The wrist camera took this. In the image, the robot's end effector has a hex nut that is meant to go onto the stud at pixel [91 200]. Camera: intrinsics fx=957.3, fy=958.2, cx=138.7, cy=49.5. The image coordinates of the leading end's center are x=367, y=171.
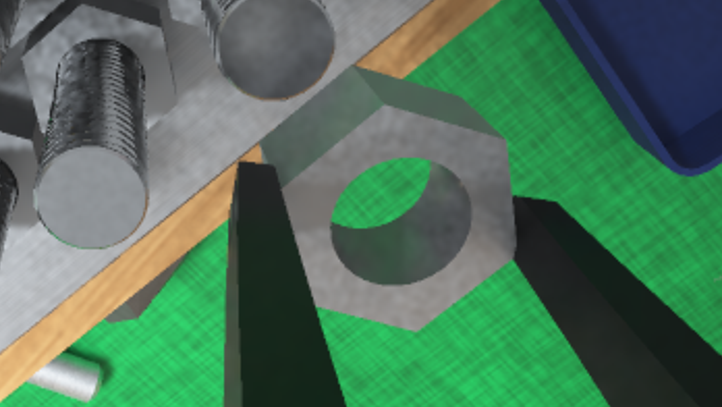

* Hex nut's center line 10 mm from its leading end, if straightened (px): x=387, y=207
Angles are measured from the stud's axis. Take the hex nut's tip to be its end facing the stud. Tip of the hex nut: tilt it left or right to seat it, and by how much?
Right by 2°
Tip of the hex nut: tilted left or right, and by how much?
Left by 2°
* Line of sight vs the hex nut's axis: 30°
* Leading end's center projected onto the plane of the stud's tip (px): x=357, y=153
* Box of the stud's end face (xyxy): [37, 150, 145, 248]
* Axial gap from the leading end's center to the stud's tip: 5.6 mm
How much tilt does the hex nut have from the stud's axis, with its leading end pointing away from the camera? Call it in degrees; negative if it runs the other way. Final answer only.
-1
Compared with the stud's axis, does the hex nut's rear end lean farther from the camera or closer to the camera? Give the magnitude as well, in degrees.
Farther, 1°
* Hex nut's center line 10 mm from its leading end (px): x=391, y=208
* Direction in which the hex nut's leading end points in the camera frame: [-0.06, -0.31, 0.95]
